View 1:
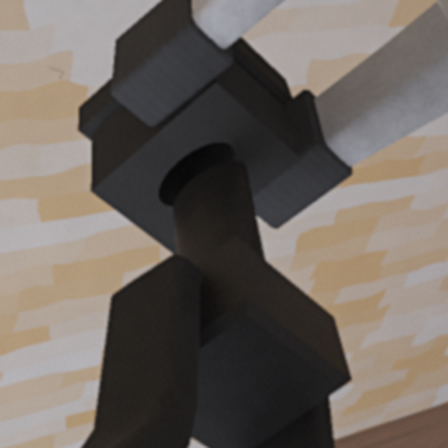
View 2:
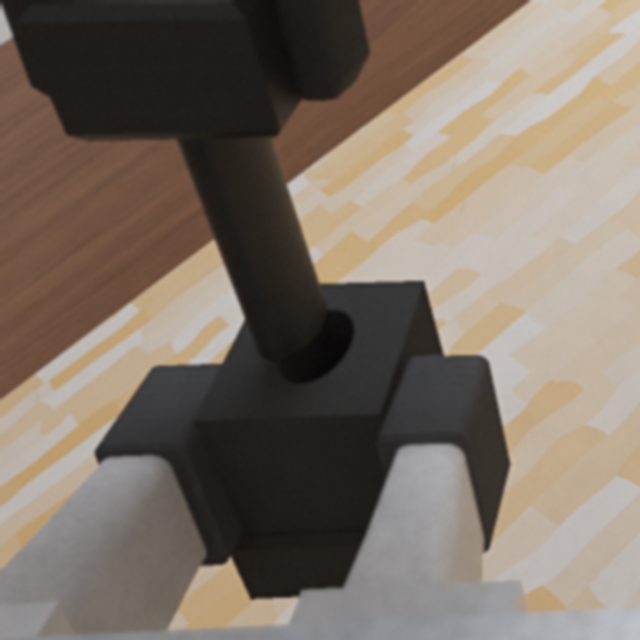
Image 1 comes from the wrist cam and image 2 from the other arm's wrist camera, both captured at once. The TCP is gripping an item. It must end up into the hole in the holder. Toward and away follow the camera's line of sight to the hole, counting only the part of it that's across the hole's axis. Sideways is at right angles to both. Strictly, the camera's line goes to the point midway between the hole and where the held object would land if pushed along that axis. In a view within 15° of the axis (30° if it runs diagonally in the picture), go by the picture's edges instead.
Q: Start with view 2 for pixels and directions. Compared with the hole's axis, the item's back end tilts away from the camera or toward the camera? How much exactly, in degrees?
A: 2° away
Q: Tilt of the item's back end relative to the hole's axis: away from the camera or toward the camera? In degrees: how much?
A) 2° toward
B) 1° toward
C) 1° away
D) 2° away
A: D
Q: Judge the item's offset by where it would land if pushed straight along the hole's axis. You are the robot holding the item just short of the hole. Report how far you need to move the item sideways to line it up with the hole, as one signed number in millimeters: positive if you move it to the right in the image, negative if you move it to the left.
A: +1.6 mm
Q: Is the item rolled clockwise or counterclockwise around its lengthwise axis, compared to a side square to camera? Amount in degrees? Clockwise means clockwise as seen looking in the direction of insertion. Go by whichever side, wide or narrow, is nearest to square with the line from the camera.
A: 25° clockwise
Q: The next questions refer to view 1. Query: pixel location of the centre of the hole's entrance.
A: (196, 174)
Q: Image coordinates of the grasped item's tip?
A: (209, 187)
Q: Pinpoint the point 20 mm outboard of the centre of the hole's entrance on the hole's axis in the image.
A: (211, 269)
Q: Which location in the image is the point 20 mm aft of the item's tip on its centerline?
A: (224, 289)
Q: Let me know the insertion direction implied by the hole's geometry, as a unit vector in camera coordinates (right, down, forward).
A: [-0.14, -0.47, 0.87]
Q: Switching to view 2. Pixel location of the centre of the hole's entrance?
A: (317, 345)
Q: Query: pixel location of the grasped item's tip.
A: (293, 329)
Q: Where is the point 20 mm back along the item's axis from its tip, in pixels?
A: (228, 144)
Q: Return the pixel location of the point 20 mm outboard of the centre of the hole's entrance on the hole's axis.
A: (255, 168)
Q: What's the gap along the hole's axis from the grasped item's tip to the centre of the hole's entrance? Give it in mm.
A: 2.5 mm
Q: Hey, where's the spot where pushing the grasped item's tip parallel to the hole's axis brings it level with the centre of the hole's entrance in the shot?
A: (300, 350)
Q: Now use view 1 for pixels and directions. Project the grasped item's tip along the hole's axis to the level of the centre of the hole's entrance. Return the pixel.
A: (207, 177)
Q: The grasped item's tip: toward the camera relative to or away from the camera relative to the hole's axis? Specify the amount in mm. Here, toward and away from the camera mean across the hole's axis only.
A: 0.8 mm away
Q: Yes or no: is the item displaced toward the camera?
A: No
